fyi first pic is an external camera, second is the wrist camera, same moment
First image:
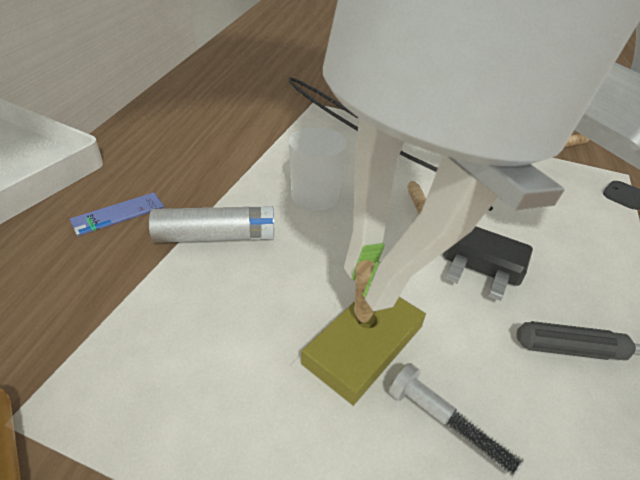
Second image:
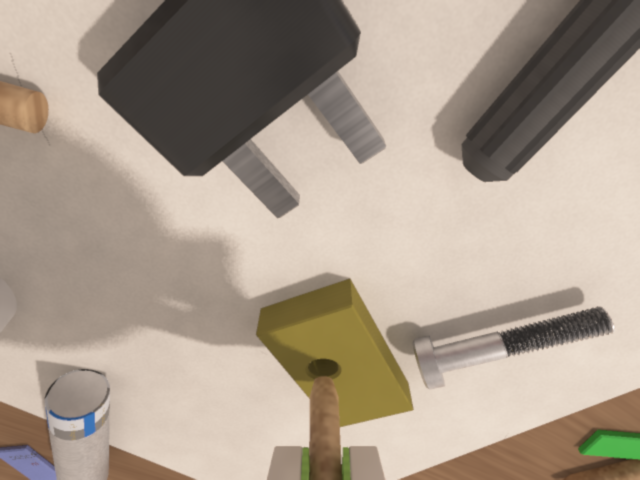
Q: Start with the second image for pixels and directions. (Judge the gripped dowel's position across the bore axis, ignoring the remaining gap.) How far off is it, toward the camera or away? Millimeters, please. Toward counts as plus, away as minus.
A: -2.3 mm
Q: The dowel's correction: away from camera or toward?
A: Toward the camera.
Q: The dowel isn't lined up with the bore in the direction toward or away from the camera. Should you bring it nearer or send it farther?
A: Nearer
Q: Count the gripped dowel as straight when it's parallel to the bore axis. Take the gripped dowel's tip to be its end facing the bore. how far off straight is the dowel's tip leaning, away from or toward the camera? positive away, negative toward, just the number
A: -6°
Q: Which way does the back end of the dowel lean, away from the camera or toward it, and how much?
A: Away from the camera, 6 degrees.
